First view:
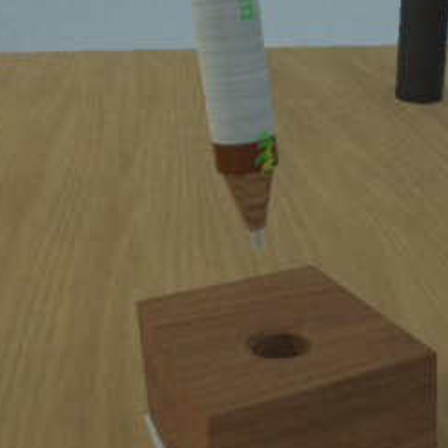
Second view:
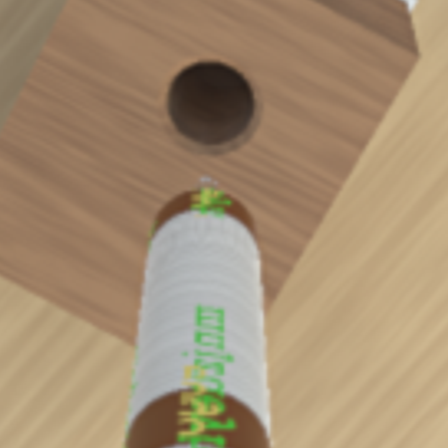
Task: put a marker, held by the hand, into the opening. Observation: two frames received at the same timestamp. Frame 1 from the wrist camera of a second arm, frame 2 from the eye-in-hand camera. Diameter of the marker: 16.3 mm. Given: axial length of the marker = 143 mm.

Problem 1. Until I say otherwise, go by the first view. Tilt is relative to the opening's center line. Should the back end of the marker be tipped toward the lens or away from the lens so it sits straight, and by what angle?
Away from the lens, 3°

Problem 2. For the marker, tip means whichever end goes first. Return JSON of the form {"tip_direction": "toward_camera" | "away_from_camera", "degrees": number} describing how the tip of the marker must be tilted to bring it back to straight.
{"tip_direction": "toward_camera", "degrees": 3}

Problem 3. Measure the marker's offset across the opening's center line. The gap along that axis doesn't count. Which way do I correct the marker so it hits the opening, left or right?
right

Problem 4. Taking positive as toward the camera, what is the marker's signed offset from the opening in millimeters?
-1.3 mm

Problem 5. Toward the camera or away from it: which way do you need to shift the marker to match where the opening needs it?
Toward

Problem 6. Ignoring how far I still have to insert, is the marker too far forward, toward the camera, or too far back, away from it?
It's too far back.

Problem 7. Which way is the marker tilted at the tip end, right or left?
Right
